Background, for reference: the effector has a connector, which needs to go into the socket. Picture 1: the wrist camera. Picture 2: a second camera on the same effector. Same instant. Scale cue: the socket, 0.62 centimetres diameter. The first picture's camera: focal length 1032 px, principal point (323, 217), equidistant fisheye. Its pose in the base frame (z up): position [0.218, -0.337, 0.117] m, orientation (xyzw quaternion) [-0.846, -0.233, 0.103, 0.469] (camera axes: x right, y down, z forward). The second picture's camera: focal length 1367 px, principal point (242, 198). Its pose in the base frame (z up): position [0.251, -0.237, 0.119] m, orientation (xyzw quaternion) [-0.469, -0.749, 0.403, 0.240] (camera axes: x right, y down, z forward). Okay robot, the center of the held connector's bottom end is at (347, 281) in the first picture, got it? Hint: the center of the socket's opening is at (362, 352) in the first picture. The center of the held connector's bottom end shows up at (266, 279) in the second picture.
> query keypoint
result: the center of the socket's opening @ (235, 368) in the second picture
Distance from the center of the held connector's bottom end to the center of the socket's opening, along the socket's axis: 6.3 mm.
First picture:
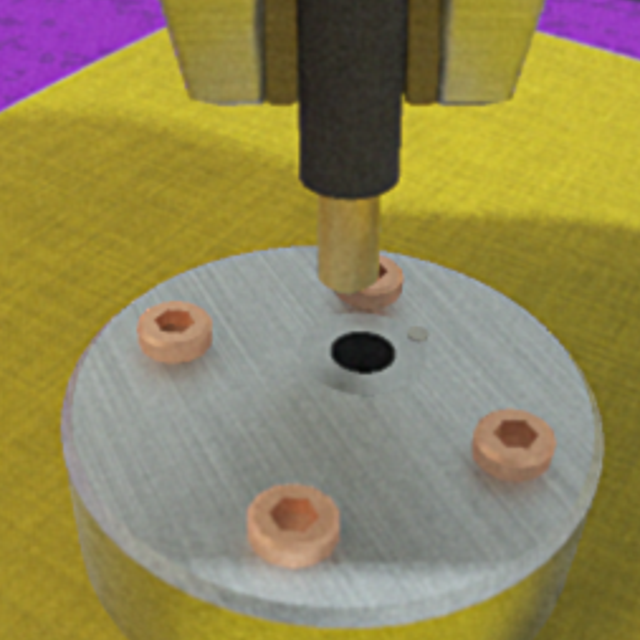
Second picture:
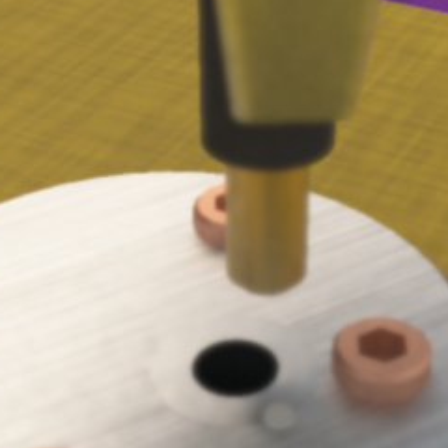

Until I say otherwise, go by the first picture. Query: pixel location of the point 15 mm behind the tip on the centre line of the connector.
(349, 132)

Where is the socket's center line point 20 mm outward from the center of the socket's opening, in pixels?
(379, 162)

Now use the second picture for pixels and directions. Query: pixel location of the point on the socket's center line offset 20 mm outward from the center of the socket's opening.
(228, 120)

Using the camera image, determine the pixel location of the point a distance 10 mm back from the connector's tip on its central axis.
(267, 151)

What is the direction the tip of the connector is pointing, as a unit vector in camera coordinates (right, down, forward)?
[0.00, 0.85, 0.52]

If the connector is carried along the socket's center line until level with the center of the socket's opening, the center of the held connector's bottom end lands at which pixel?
(267, 350)

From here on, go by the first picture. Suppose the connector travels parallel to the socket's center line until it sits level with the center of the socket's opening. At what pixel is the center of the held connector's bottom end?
(343, 335)

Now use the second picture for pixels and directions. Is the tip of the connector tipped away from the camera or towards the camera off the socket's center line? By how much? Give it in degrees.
3° towards

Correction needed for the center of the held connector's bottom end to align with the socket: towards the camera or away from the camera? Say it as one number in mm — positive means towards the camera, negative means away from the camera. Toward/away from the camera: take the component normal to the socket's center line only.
1.8

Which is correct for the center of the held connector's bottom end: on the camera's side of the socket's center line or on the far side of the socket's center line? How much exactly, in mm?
1.8 mm to the far side

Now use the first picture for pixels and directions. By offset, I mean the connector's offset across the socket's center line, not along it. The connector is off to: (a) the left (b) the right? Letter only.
a

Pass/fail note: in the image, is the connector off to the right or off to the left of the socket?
Off to the left

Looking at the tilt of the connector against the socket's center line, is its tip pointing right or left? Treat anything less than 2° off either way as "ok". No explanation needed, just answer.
Right

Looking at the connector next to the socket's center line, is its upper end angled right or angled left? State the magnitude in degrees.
3° left
